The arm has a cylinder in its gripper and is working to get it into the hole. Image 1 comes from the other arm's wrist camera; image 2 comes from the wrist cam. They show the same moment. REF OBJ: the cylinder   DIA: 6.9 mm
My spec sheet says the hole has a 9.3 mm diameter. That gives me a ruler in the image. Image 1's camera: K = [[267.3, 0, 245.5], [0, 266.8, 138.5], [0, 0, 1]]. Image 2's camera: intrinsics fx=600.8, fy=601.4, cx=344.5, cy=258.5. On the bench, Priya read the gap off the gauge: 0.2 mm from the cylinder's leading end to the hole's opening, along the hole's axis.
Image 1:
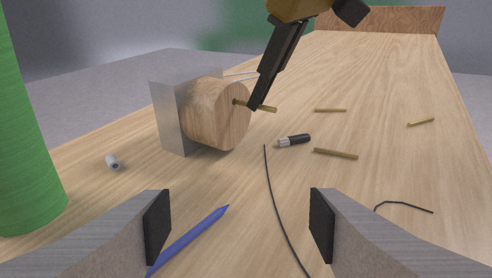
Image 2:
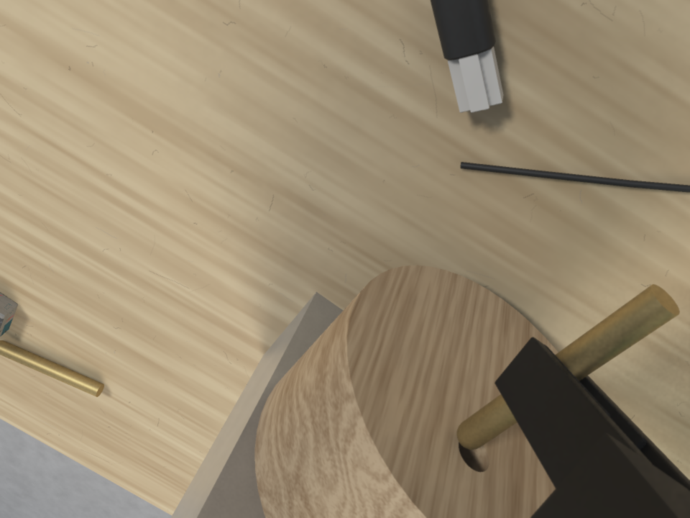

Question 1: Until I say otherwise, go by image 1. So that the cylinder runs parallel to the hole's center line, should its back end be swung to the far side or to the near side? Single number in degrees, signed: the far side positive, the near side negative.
0
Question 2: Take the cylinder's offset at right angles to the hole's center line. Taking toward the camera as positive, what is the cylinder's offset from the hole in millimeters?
-3.9 mm
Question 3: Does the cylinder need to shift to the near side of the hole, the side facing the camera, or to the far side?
near
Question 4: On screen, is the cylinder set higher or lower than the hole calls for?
higher
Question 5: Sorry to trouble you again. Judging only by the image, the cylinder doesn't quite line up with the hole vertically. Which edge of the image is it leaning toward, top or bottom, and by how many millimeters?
Top, 0.6 mm
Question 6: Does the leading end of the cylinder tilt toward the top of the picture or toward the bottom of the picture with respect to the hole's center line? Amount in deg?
0°
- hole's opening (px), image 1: (234, 101)
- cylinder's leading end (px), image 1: (236, 101)
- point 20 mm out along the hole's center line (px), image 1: (247, 104)
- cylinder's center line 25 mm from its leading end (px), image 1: (252, 105)
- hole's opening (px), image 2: (473, 453)
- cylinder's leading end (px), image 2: (462, 440)
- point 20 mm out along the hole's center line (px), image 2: (532, 414)
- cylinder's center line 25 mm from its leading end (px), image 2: (536, 389)
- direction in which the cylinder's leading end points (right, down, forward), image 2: [-0.52, 0.62, 0.59]
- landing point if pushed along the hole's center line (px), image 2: (462, 440)
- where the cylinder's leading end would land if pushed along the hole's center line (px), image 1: (235, 101)
